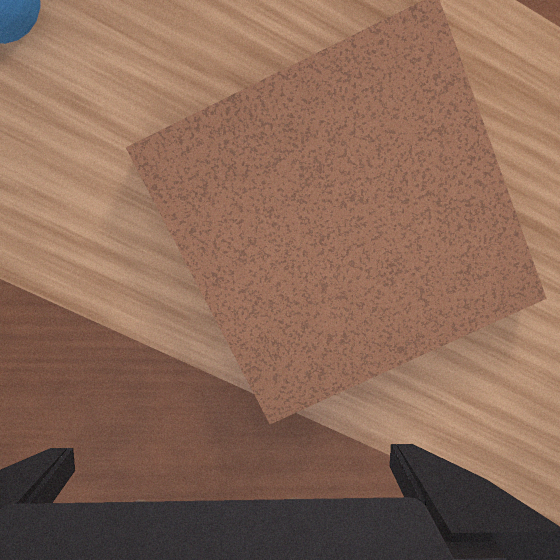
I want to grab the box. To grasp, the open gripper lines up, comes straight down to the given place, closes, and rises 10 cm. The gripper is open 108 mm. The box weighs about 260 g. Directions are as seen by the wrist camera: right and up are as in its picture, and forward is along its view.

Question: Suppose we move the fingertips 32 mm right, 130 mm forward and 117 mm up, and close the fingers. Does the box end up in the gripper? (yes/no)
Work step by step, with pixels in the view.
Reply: Open fingertips: (221, 192) and (387, 193)
Their height above the table: 13 mm
Way in: a finger hits the box at (394, 199).
Answer: no
